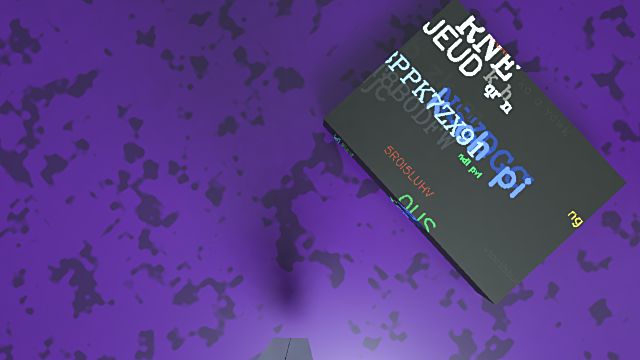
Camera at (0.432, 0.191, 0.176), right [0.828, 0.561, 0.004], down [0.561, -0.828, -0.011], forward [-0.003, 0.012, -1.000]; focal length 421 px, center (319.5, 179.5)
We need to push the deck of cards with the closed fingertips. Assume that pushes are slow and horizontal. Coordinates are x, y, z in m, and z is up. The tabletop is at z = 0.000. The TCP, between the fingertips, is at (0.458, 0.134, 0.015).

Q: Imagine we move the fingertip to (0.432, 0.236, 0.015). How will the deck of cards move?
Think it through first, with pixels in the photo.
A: The push goes from (291, 346) to (383, 87).
In the photo, it goes mostly up.
The center of mass is at (466, 152). Projected to the push's height, it's at (471, 151).
The push's line passes left of the center of mass.
Pushing up, left of the center of mass, turns it clockwise.
Answer: It slides, and turns clockwise by about 30° (seen from above).
